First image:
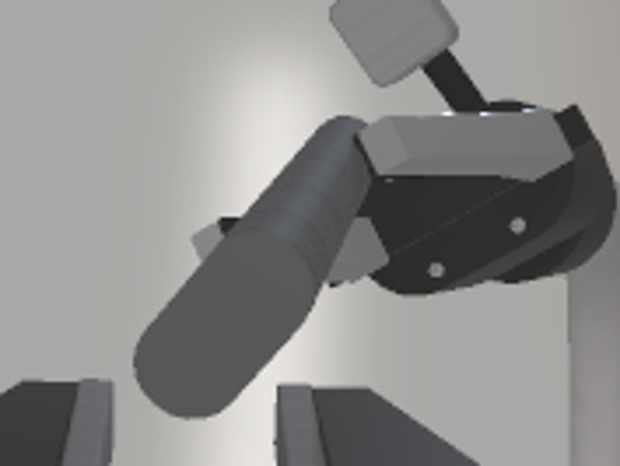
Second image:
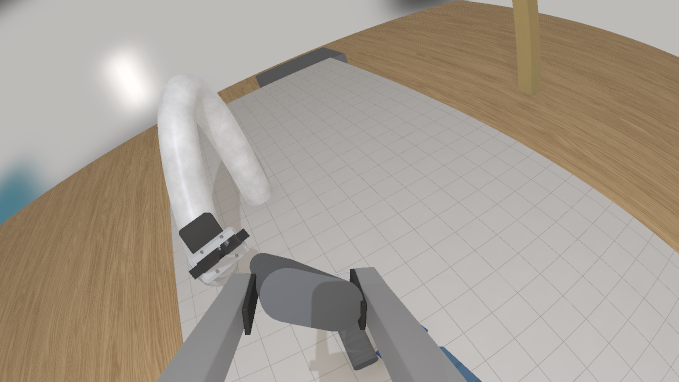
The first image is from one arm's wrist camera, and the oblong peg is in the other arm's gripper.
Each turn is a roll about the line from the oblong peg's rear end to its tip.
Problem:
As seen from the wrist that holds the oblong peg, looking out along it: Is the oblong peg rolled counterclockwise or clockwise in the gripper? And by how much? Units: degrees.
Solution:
16° clockwise

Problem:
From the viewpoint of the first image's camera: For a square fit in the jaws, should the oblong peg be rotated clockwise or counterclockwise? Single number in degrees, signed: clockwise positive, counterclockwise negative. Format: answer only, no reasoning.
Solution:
+16

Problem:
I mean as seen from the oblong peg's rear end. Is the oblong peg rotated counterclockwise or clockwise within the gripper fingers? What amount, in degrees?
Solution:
16° clockwise

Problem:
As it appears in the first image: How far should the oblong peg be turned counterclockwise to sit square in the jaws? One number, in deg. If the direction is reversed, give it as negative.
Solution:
-16
